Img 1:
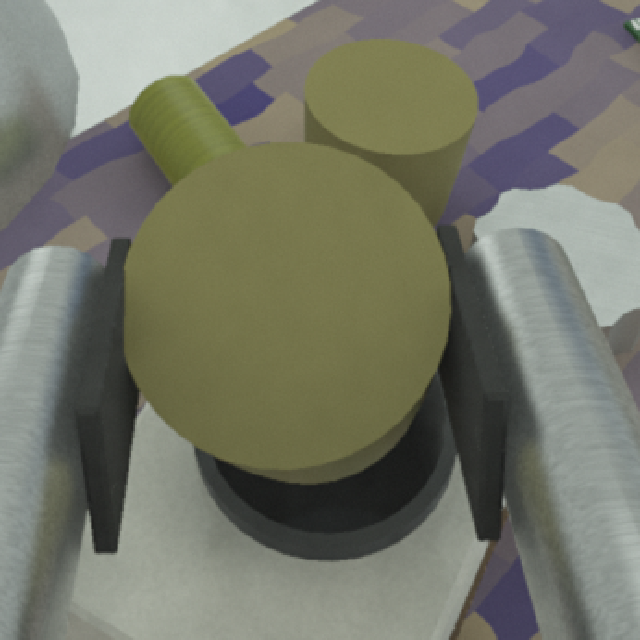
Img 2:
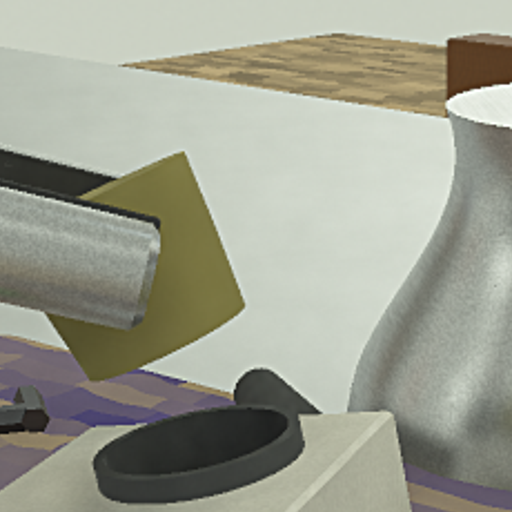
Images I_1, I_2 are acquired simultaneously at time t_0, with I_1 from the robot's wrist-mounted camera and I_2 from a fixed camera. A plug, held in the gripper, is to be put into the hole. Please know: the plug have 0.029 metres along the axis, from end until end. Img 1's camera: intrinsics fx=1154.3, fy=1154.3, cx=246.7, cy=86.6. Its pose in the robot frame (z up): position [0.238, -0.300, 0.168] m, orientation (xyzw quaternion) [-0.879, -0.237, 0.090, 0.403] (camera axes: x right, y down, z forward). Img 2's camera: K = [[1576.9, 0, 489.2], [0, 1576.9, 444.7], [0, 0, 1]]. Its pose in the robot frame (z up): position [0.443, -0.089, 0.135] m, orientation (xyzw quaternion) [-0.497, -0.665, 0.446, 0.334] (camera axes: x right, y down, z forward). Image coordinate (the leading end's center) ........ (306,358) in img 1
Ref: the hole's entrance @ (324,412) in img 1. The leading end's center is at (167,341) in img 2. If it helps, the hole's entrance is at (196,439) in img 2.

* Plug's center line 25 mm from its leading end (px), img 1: (285,304)
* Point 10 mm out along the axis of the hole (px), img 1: (324,379)
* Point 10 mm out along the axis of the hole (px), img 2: (184,387)
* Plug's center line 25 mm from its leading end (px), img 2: (101,212)
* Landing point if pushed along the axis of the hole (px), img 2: (190,437)
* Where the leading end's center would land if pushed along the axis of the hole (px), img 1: (307,420)
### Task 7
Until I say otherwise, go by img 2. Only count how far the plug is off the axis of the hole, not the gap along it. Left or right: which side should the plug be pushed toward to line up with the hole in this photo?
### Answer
right
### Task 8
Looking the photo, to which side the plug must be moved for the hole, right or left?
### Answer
Right
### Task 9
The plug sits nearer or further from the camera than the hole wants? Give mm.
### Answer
Further, 2.4 mm.
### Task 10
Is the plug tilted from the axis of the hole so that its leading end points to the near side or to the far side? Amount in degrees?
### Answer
Near side, 6 degrees
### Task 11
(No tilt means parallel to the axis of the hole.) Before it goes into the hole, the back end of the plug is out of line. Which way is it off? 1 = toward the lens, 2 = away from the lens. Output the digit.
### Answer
2
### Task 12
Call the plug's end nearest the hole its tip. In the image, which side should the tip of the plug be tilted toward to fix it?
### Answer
Left
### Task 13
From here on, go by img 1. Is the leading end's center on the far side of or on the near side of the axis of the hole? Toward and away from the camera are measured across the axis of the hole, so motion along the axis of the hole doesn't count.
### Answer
Near side
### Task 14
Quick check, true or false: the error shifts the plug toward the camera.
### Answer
True
